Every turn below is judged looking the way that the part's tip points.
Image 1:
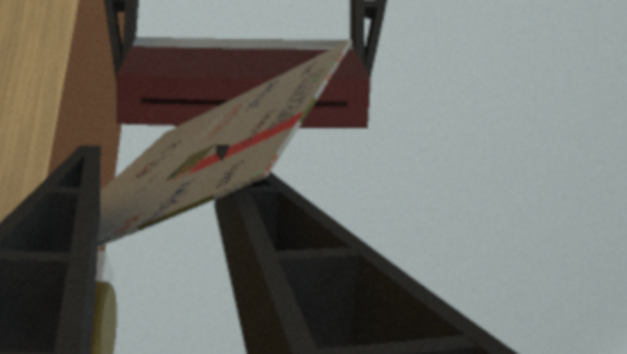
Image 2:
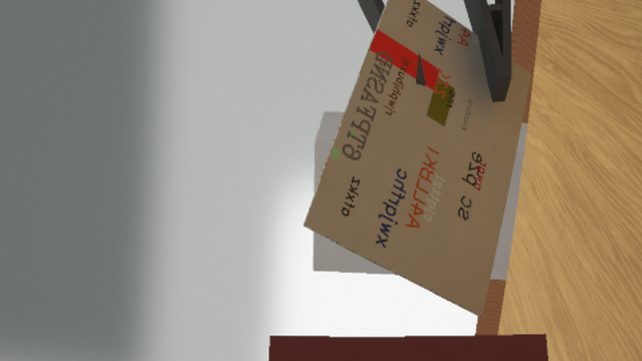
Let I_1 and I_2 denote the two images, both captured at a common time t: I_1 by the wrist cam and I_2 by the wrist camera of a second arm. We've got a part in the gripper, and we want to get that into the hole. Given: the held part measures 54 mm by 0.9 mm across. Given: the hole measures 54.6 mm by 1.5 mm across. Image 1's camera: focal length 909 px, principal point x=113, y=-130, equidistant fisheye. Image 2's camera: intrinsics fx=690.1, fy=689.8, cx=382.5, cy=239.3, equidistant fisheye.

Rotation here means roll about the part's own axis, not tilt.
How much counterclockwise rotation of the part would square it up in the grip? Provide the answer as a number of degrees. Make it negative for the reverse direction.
-32
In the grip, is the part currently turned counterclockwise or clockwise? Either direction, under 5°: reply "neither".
Counterclockwise
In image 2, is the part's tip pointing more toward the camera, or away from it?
Toward
